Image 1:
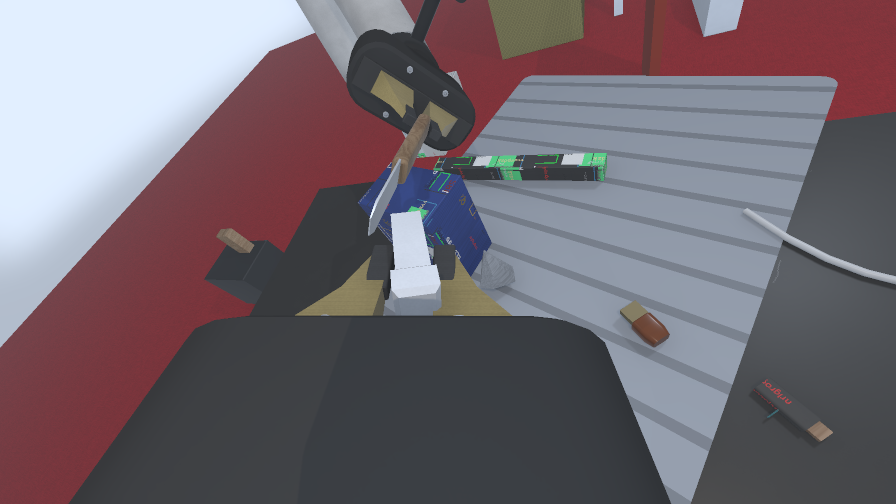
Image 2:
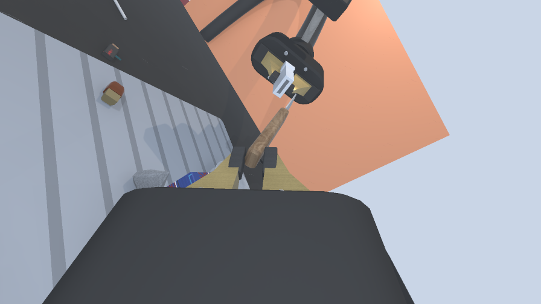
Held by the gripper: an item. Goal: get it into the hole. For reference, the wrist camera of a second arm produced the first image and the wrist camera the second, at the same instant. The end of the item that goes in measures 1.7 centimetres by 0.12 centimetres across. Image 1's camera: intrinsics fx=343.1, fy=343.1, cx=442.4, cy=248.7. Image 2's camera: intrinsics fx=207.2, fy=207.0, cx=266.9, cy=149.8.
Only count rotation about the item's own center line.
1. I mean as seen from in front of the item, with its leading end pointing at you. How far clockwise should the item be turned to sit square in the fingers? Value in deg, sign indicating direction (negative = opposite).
+22
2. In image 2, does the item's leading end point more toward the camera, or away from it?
away
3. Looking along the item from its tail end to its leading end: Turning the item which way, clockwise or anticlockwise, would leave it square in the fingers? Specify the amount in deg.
anticlockwise, 22°
